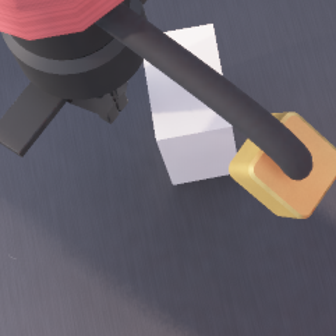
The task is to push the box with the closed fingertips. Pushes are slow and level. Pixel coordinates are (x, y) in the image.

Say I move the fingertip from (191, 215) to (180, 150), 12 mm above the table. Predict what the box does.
It slides, and turns clockwise by about 5° (seen from above).
